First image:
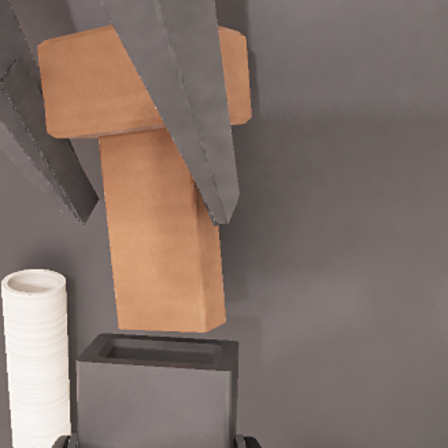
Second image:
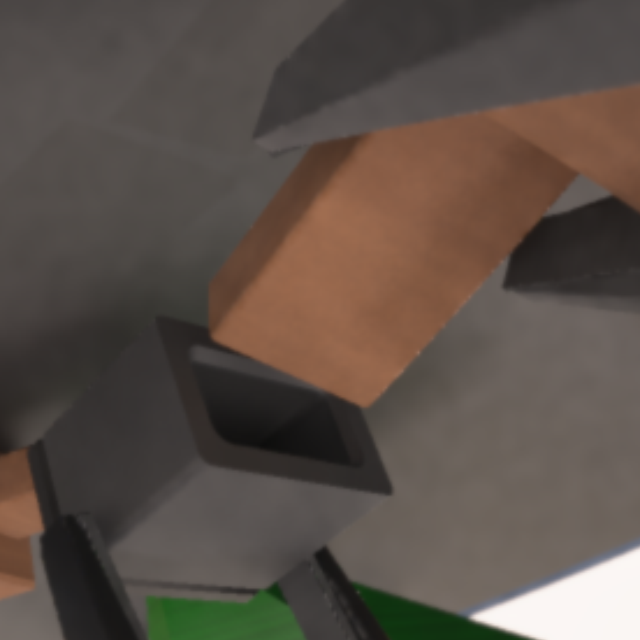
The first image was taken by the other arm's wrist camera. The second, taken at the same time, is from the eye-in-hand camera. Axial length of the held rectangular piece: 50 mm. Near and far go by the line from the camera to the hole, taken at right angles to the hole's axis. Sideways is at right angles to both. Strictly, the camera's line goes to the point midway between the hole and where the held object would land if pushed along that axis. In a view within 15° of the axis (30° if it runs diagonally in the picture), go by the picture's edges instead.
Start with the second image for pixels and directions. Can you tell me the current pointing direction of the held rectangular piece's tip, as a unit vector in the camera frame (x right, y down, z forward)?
[-0.43, 0.63, 0.65]
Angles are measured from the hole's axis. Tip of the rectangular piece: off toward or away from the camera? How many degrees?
Away, 3°
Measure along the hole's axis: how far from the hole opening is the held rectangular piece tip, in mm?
3.1 mm
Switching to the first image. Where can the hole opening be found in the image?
(160, 350)
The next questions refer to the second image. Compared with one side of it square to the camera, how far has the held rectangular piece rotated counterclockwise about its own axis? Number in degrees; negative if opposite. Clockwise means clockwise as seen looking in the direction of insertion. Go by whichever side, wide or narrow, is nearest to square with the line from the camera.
28
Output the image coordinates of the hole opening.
(280, 408)
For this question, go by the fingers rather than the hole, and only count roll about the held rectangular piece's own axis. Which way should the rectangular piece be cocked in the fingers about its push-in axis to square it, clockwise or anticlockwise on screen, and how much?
anticlockwise, 2°
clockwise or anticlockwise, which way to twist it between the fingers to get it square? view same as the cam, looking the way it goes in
anticlockwise
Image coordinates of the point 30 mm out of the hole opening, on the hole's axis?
(509, 202)
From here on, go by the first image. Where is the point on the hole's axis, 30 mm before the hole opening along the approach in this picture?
(162, 175)
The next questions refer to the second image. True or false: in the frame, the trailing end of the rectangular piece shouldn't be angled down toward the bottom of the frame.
False
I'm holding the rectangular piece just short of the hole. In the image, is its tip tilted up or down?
Down
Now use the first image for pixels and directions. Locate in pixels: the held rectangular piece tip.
(171, 325)
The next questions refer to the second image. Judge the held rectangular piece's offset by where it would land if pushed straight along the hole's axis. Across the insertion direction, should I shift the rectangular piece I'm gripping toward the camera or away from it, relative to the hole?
I should shift it toward the camera.
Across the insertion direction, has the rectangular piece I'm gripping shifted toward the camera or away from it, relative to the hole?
It has shifted away from the camera.
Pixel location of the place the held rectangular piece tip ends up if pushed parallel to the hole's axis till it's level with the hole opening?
(269, 363)
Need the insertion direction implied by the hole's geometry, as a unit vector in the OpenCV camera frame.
[-0.54, 0.57, 0.62]
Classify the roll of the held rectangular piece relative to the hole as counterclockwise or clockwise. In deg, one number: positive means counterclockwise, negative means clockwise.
-21
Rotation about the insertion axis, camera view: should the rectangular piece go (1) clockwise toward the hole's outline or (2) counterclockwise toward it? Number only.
2
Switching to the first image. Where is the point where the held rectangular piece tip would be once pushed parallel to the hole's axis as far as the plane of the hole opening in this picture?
(171, 341)
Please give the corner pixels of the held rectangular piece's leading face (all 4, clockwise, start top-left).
(116, 329), (142, 318), (227, 321), (205, 332)
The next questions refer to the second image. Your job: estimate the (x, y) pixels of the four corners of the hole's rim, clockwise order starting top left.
(194, 352), (330, 386), (360, 460), (222, 433)
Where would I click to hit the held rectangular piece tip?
(290, 345)
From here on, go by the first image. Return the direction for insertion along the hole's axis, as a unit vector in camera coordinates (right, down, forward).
[-0.01, 0.97, 0.23]
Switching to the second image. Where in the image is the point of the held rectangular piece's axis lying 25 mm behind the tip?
(446, 155)
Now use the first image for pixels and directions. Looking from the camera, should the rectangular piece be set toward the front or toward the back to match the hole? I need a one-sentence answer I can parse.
It should be set toward the front.
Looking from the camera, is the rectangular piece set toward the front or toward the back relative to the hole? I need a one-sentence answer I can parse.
It is set toward the back.
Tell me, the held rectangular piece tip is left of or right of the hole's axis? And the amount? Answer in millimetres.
right, 1.9 mm
